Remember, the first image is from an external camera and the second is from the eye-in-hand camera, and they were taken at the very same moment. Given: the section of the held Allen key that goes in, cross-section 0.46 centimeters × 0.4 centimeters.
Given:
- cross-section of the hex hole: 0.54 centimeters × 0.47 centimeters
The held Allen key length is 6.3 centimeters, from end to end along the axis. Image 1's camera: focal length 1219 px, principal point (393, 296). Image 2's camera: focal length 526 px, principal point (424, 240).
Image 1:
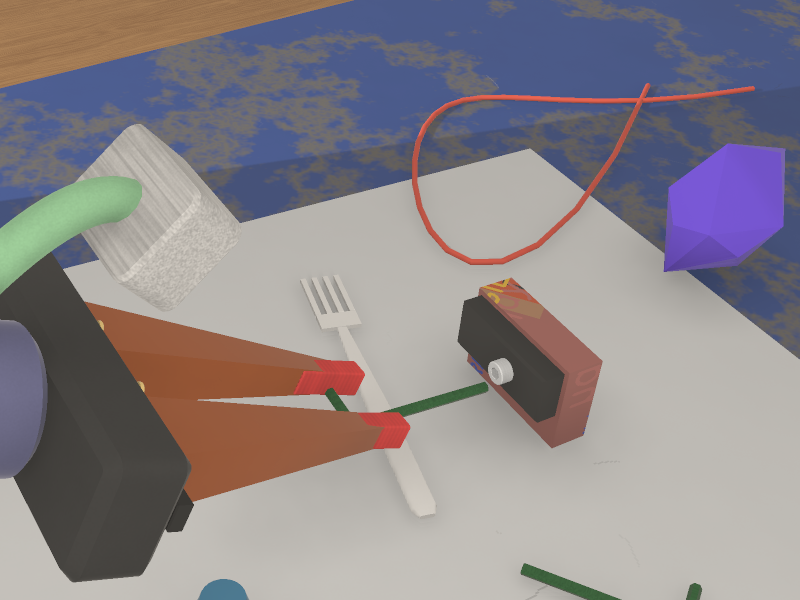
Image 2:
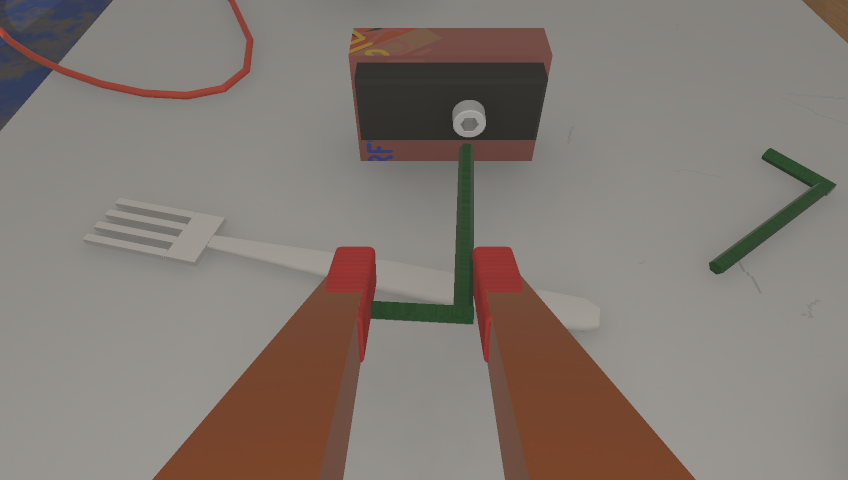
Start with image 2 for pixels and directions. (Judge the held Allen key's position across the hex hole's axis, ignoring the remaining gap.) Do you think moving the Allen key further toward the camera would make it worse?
No
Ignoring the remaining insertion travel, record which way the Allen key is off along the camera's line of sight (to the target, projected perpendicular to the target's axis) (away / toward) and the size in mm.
Away, 6.5 mm
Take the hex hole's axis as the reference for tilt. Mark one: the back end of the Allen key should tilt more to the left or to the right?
right
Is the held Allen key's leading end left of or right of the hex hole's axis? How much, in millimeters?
1.5 mm left
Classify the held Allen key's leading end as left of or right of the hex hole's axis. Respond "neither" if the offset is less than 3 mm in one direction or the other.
neither
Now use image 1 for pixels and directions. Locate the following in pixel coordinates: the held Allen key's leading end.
(486, 386)
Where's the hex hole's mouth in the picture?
(494, 373)
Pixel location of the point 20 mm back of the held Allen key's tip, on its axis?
(443, 399)
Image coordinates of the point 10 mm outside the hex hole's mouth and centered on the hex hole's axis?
(474, 380)
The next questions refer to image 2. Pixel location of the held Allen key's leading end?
(466, 148)
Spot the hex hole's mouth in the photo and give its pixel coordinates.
(469, 124)
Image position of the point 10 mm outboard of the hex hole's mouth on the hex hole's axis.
(471, 146)
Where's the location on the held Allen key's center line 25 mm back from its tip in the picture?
(465, 206)
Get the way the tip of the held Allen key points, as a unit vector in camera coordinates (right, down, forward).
[0.07, -0.75, 0.66]
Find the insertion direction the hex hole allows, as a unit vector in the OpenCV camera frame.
[0.00, -0.75, 0.66]
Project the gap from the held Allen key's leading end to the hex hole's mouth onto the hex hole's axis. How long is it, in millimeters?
2.7 mm
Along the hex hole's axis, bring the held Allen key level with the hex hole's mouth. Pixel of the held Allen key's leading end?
(466, 142)
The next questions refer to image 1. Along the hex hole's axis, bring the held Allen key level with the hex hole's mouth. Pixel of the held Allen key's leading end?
(491, 384)
